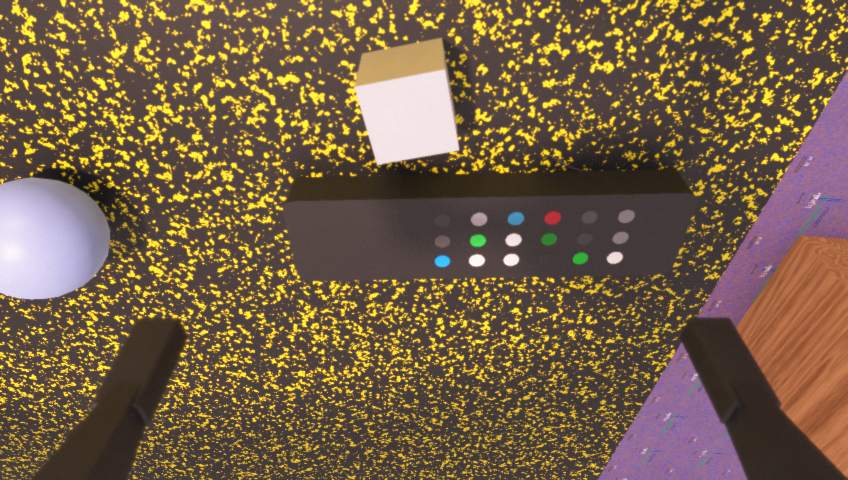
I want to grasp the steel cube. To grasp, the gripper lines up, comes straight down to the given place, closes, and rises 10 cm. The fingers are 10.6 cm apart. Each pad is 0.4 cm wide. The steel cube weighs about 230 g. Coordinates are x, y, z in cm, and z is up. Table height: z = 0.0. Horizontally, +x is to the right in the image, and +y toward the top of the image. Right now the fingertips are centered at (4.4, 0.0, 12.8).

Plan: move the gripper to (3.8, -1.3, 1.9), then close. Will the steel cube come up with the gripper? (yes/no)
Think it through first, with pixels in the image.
Open fingertips: (274, 134) and (549, 134)
Their height above the table: 1.9 cm
Way in: clear.
The fingers overlap it by 1.2 cm from their tips.
Width at the pads: 3.1 cm
Once gripped, the pads press on it about 5° from head-on.
Weight: about 230 g
Center of mass: (409, 100), 1.3 cm horizontally from the middle of where it's gripped
The pads can hold that.
Answer: yes
